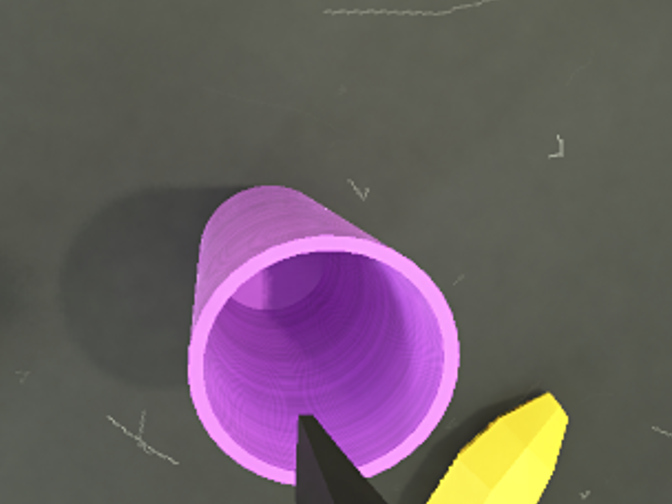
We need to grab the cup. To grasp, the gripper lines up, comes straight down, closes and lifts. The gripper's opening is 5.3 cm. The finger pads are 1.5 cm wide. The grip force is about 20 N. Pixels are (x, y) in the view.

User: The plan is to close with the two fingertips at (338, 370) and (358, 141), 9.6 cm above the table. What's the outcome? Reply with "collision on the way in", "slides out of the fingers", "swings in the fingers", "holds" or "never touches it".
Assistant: never touches it
